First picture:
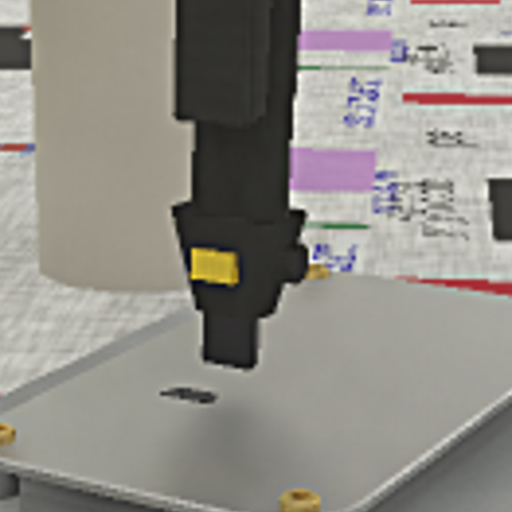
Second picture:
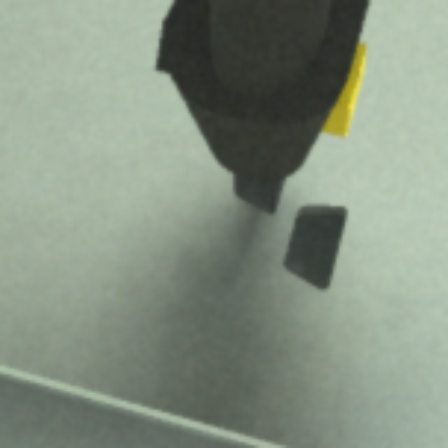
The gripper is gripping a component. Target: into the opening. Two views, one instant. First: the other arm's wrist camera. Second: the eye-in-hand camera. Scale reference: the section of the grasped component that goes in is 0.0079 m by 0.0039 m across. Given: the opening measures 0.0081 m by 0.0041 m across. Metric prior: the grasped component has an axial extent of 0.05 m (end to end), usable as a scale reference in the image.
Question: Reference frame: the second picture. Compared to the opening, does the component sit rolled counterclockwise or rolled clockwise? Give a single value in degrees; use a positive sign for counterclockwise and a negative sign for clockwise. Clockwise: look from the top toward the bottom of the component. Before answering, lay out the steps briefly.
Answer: Across its bottom, its midline runs from [241, 166] to [286, 177]
Matched to the opening, that would run from [241, 166] to [286, 177]
So it's rolled about 0°
So: 0

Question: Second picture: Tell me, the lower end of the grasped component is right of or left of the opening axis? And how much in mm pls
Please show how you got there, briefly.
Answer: Bottom at [263, 172], opening at [314, 242]
Gap along the axis ≈ 3.5 mm
Pushed straight in, it lands at [260, 193]
Its miss has a component of 61.4 px left
Scale that way ≈ 11.99 px/mm
Offset = 61.4 / 11.99 = 5.1 mm
So: Left, 5.1 mm

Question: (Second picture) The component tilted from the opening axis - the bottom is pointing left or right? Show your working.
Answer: Bottom at [263, 172]
20 mm back along its center line: [270, 26]
If it were straight, that would be at [284, 29]
The difference has a component of 14.6 px left
At about 13.91 px/mm, that's 14.6 / 13.91 = 1.0 mm
Its top leans asin(1.0 / 20) = 3° that way, so its bottom points right
So: Right

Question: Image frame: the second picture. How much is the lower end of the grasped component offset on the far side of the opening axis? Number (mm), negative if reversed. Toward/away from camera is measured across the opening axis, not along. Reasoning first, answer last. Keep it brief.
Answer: The second picture: bottom at [263, 172], opening at [314, 242]
The first picture: bottom at [233, 363], opening at [191, 394]
Let g be the gap along the axis, d the offset away from the second picture's camera, and s the offset to the right in the second picture
s ≈ -5.1 mm
In the second picture it looks 4.7 mm out along the axis: 0.48 g + 0.88 d + 0.04 s = 4.7
In the first picture it looks 4.3 mm out along the axis: 0.94 g - 0.15 d - 0.3 s = 4.3
Solving: g = 3.5 mm, d = 3.6 mm
So: 3.6
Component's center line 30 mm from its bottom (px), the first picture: [242, 138]
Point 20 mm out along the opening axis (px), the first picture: [191, 249]
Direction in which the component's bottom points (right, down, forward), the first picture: [-0.01, 0.92, 0.38]
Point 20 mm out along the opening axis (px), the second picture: [342, 110]
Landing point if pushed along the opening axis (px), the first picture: [232, 387]

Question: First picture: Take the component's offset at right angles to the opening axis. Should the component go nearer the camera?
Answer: Yes
